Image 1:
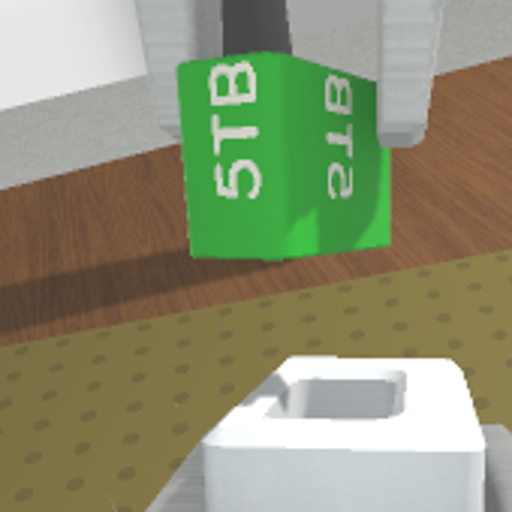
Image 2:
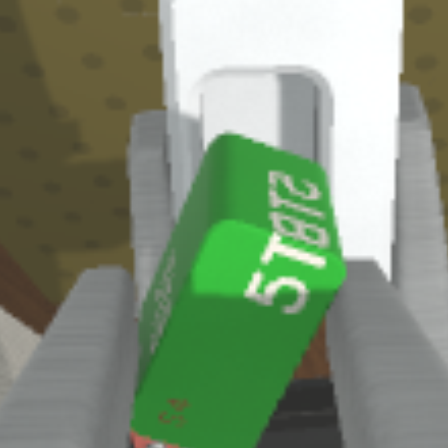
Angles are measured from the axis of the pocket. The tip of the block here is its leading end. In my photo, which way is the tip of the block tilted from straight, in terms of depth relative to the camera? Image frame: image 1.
Away from the camera
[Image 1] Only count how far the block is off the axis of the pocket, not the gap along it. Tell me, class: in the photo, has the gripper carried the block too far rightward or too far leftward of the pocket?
It has carried it too far leftward.
